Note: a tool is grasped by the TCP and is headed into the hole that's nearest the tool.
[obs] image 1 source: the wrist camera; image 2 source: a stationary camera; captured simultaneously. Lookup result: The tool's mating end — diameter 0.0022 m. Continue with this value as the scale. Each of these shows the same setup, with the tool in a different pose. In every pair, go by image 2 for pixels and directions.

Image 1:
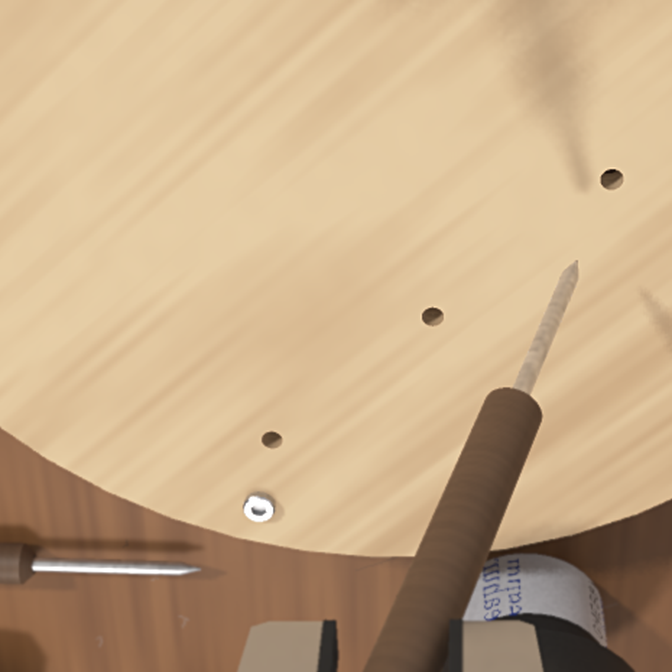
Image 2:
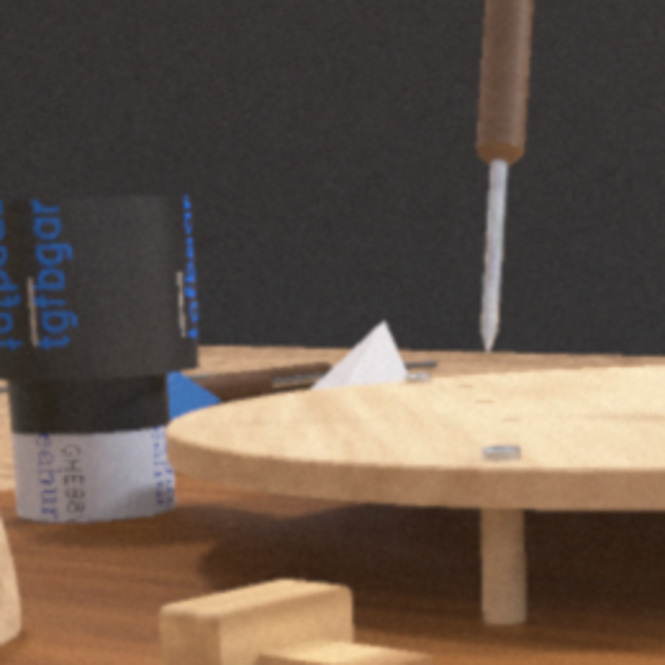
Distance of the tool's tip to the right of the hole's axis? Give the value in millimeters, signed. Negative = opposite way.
-2.9
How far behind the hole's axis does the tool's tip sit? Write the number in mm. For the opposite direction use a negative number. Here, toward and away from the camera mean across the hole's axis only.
7.9
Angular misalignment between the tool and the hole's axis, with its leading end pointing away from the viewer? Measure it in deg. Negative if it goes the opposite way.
-18
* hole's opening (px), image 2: (509, 419)

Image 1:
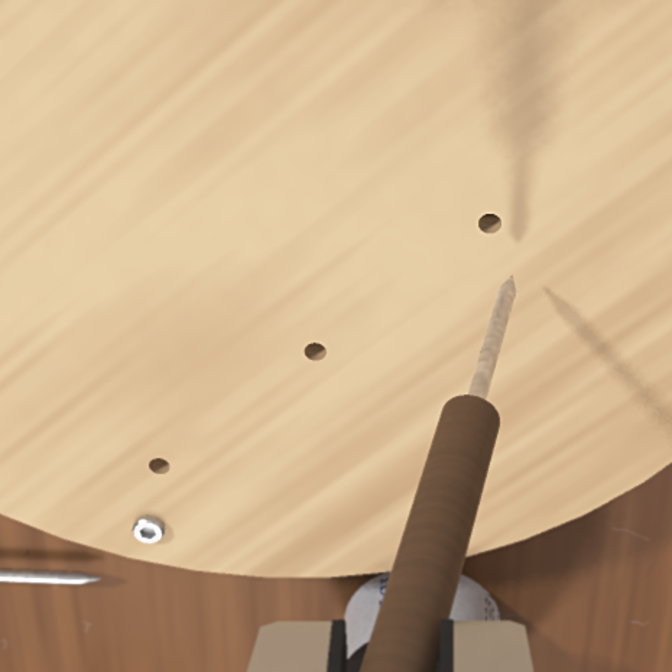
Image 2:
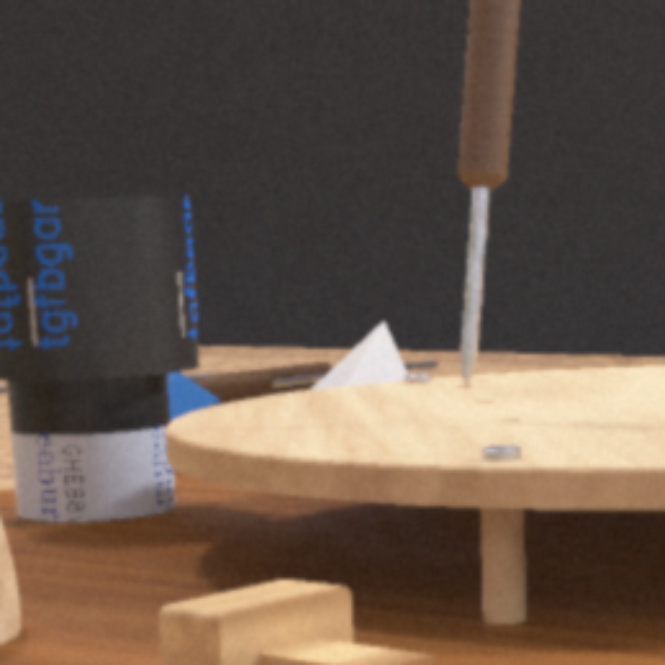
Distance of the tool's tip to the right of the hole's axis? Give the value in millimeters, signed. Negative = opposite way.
-5.9
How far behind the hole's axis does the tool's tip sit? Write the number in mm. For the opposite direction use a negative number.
0.7
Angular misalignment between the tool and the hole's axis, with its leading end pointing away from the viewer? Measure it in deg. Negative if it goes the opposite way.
-9
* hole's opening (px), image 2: (509, 419)

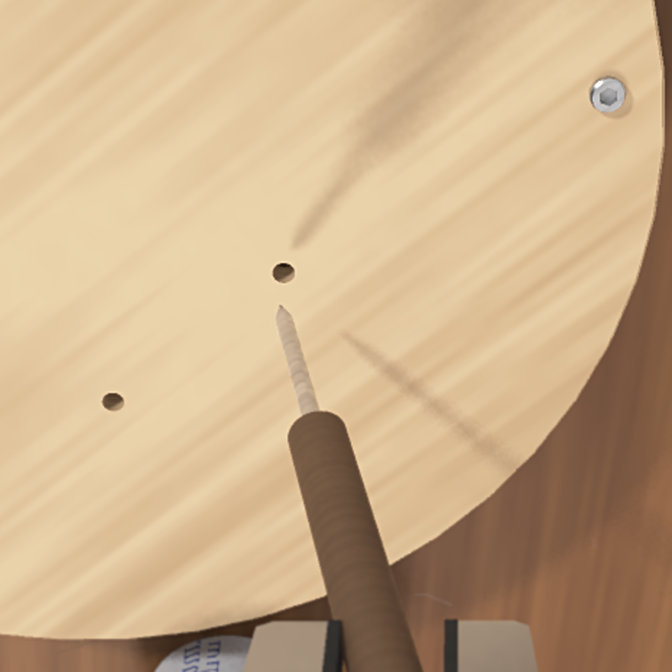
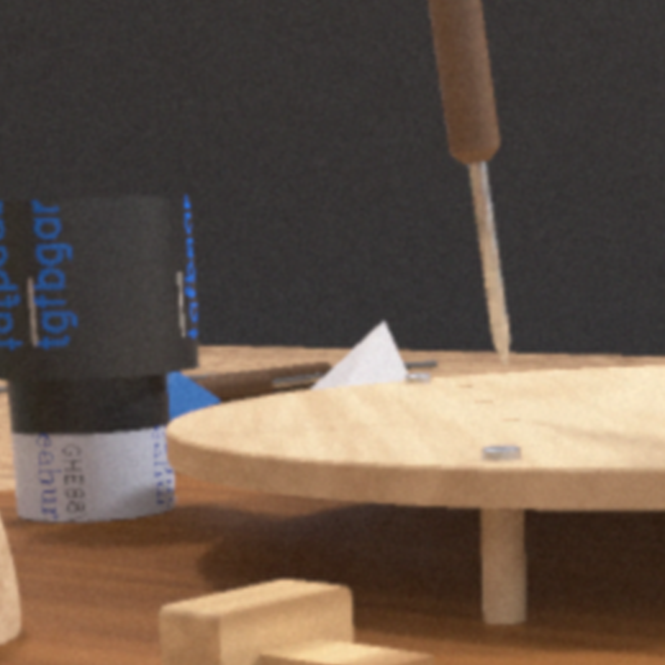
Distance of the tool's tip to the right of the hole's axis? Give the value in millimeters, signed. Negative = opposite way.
-0.5
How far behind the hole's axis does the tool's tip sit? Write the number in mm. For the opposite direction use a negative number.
0.7
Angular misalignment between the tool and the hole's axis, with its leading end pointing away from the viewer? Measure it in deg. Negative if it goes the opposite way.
7
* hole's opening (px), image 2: (509, 419)

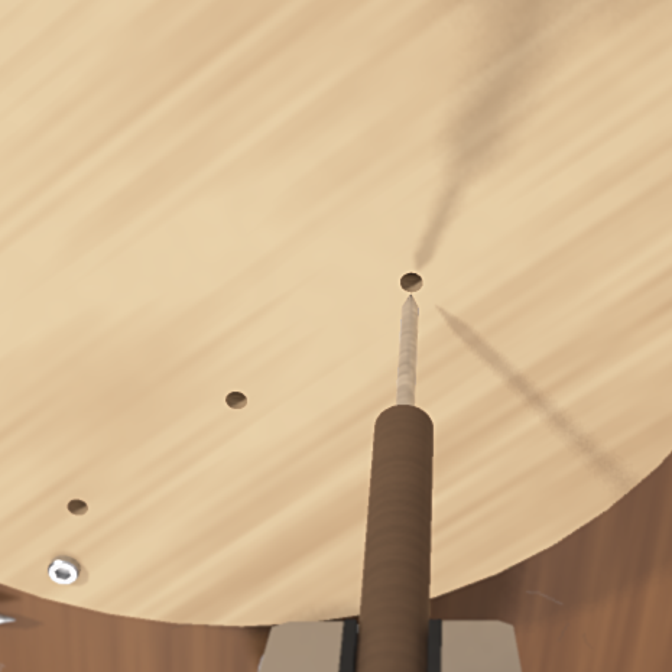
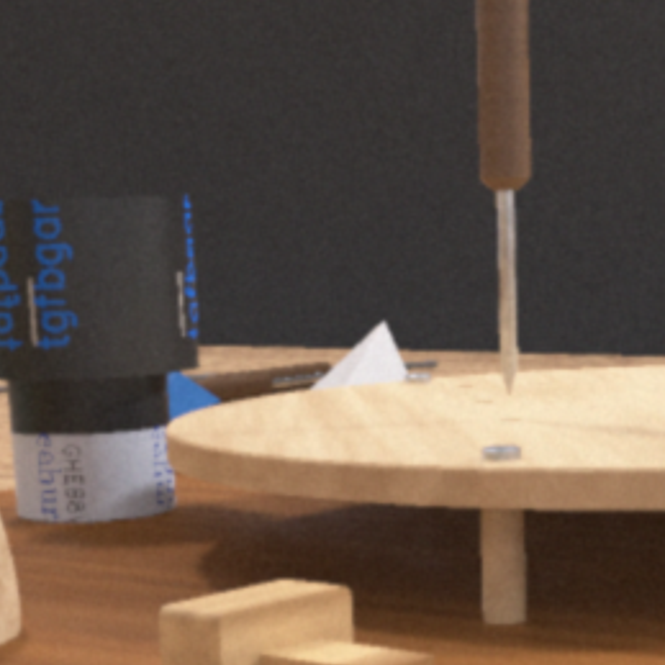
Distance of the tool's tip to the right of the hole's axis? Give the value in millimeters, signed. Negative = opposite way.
0.0
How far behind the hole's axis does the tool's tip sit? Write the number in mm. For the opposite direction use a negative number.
0.0
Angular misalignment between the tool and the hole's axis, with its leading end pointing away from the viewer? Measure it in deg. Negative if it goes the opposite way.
0
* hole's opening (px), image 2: (509, 419)

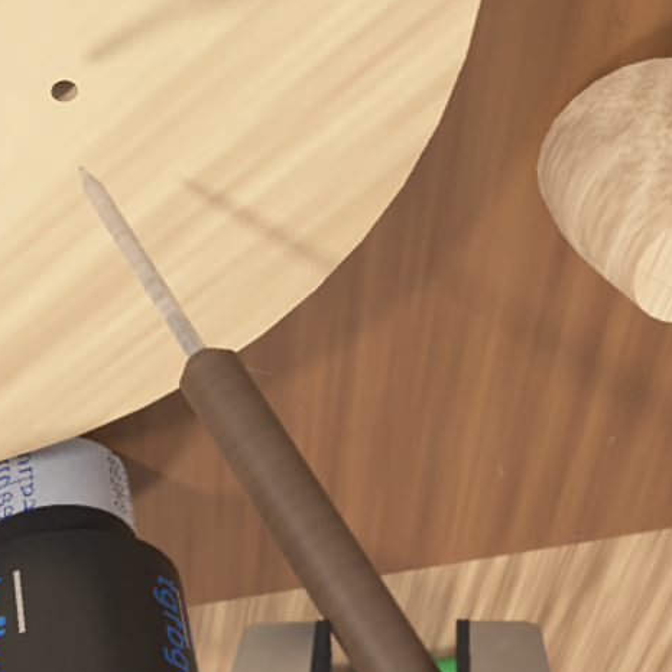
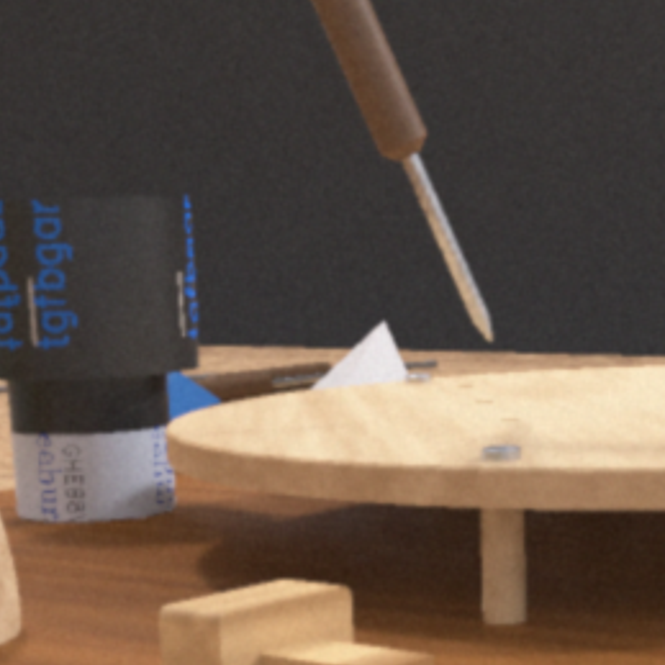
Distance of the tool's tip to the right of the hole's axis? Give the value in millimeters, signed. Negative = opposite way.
-2.3
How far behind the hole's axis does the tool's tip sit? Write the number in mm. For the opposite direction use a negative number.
1.2
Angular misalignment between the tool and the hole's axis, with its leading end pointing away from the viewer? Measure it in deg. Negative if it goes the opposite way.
8
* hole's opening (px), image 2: (509, 419)
